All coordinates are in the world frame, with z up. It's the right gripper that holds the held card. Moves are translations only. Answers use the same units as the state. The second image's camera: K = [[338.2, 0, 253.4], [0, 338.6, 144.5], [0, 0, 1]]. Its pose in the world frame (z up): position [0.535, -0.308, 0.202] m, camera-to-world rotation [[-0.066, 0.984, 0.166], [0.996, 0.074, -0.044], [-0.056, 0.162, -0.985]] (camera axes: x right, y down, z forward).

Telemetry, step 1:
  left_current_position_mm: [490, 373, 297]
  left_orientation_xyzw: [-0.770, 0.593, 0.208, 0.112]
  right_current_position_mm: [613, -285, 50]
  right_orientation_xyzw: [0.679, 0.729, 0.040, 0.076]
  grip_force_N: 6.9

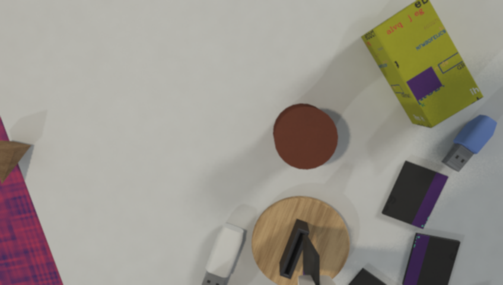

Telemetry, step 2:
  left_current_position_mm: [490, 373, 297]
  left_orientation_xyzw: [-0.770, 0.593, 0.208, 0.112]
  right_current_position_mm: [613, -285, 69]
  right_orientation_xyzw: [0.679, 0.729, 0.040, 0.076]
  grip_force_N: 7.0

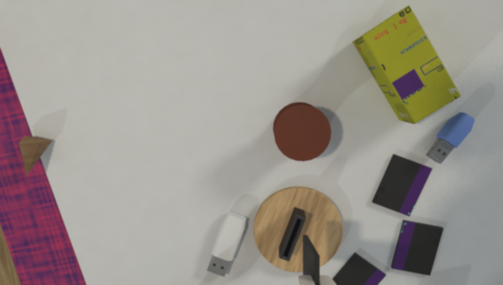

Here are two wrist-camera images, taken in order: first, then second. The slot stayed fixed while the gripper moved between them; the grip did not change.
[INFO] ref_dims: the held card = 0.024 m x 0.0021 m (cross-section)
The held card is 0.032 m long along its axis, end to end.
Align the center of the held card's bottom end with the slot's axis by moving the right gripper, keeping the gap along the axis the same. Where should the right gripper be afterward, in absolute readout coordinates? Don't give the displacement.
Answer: [615, -289, 69]
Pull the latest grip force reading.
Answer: 7.0 N
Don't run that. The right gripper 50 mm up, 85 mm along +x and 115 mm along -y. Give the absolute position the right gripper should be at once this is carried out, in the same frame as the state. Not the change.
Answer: [698, -400, 119]
